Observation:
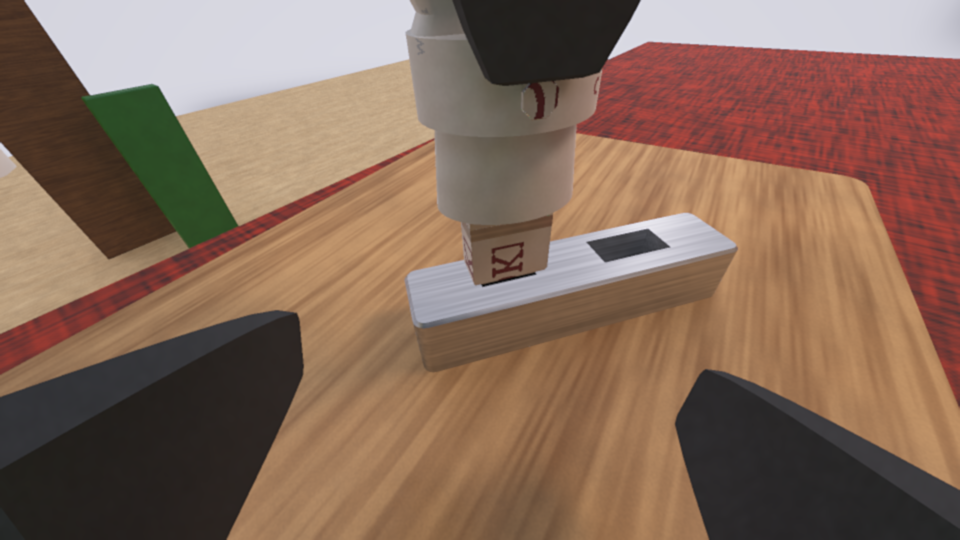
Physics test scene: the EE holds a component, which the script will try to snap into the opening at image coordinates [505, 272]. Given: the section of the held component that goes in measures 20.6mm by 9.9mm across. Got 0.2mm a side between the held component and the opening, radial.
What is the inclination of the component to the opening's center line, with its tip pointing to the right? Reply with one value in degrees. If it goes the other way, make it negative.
0
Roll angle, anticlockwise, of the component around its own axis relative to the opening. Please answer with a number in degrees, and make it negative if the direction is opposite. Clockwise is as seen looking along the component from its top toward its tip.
0
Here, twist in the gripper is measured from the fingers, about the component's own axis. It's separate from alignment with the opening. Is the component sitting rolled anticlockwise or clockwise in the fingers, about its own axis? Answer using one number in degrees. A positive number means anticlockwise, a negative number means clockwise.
2
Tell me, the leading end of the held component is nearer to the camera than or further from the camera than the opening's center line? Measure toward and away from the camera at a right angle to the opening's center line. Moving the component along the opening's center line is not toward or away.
Nearer
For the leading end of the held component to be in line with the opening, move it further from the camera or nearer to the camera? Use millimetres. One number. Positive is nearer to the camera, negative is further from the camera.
-24.6
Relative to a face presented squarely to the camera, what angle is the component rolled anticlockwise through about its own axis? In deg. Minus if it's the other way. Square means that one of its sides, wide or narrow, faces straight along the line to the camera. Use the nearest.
20
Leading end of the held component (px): (504, 266)
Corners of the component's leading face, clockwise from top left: (466, 264), (531, 250), (544, 269), (475, 285)
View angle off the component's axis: 50°
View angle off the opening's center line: 49°
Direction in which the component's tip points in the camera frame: [0.04, 0.76, 0.65]
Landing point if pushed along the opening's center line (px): (504, 322)
